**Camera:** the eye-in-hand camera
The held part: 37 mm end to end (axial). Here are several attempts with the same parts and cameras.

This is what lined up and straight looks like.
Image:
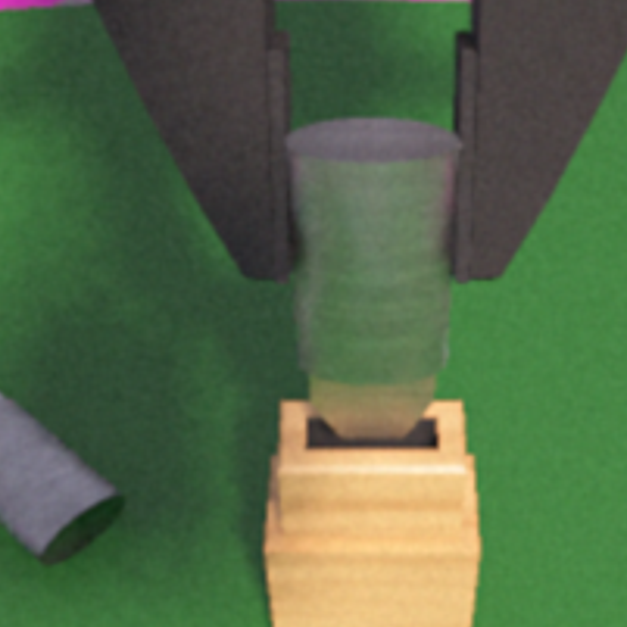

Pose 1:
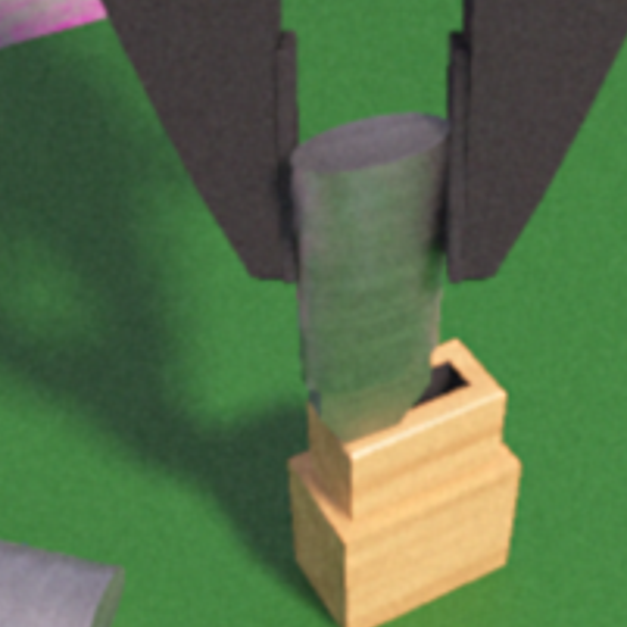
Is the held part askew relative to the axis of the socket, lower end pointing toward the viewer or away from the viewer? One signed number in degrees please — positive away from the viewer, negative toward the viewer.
0.5
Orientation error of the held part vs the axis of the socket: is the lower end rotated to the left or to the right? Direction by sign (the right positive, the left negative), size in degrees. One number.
-0.3
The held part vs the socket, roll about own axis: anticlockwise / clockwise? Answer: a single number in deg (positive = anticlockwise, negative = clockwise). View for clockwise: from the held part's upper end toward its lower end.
-2.7

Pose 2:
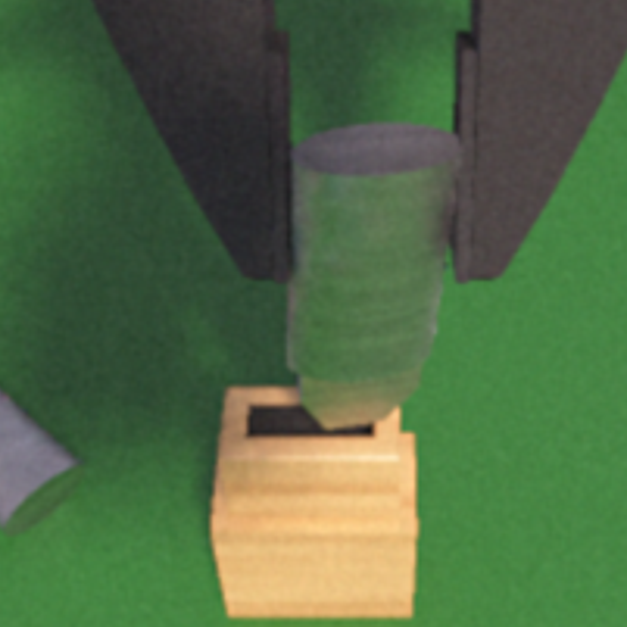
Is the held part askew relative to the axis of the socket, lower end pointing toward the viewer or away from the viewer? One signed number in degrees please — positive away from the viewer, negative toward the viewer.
0.3
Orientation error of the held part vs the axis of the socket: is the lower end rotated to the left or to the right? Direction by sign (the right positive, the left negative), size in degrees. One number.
-3.8
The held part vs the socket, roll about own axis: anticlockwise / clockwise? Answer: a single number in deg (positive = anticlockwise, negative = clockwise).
12.6

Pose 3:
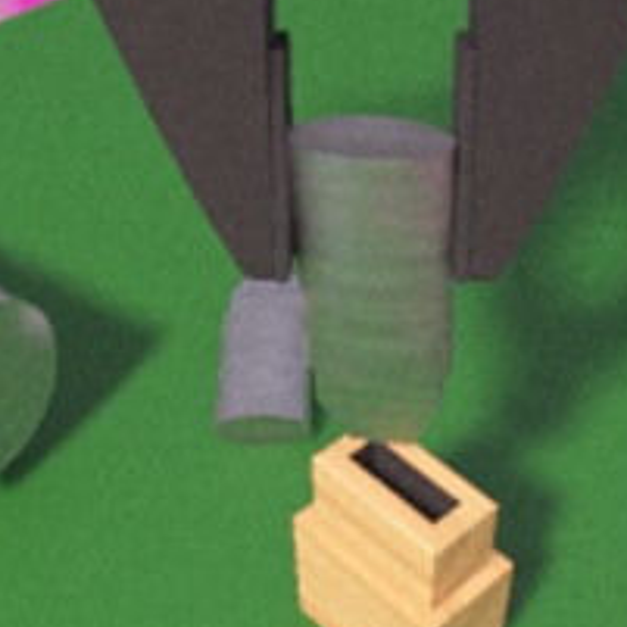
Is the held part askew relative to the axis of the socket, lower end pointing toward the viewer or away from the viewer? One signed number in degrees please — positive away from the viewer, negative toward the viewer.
-1.7
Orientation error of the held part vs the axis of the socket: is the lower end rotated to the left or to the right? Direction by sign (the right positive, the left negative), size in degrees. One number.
2.0
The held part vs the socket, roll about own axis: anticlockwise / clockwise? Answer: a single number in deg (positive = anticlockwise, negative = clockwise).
35.4

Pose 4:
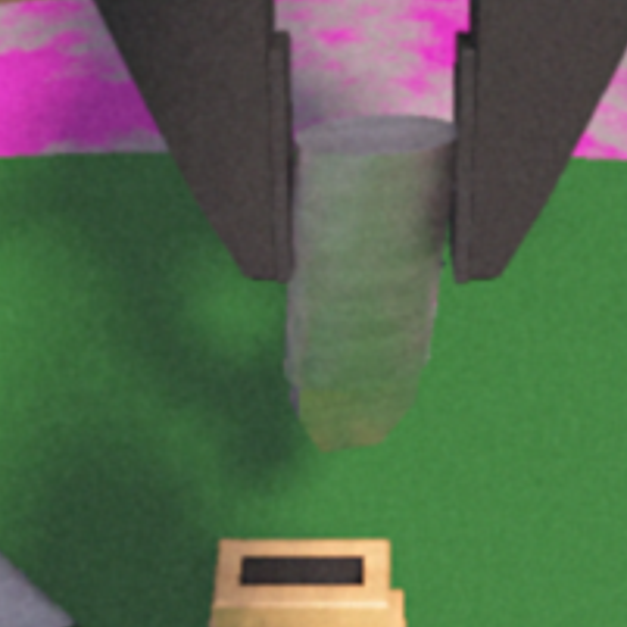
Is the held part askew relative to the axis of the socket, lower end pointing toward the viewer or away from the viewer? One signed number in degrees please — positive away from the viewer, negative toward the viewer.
2.7
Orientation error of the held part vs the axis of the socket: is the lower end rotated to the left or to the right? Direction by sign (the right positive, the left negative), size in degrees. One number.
-4.6
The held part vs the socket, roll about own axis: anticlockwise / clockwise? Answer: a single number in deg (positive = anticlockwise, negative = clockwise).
18.4

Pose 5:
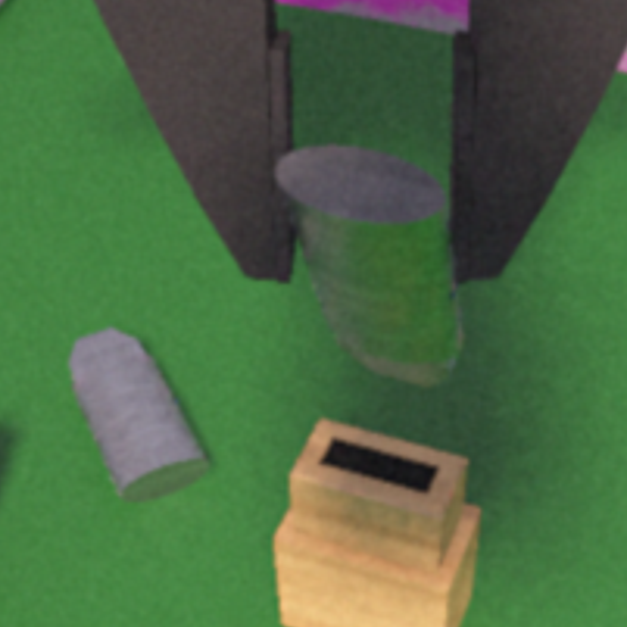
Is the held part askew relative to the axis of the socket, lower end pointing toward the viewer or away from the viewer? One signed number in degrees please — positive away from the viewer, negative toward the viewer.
20.3
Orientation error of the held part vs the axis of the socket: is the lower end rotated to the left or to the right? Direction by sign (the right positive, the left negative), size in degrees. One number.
6.7
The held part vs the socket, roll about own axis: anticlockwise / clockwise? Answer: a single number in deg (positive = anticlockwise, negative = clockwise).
-1.0

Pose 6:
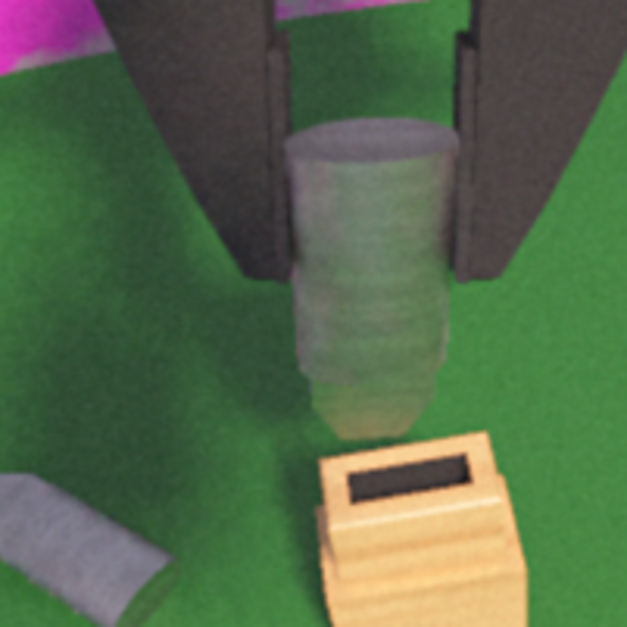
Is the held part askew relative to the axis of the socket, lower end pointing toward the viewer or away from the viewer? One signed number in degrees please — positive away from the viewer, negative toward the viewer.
-1.6
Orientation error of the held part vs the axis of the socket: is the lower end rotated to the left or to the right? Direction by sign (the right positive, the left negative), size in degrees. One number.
-6.8
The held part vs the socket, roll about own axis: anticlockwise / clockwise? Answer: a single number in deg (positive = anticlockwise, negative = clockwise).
-1.0

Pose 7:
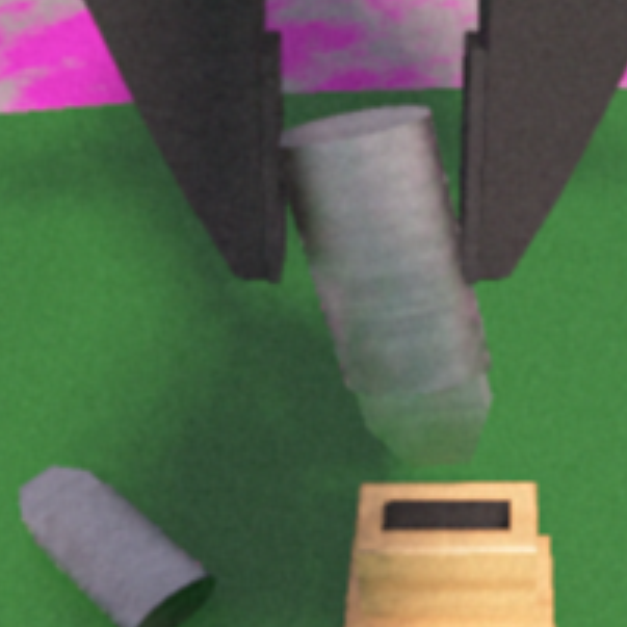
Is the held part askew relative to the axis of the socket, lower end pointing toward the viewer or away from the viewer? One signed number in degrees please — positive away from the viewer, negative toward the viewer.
-9.6
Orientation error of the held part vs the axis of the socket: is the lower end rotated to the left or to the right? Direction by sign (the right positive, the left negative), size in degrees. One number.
10.1
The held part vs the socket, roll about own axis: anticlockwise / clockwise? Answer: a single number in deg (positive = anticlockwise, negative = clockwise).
-7.0
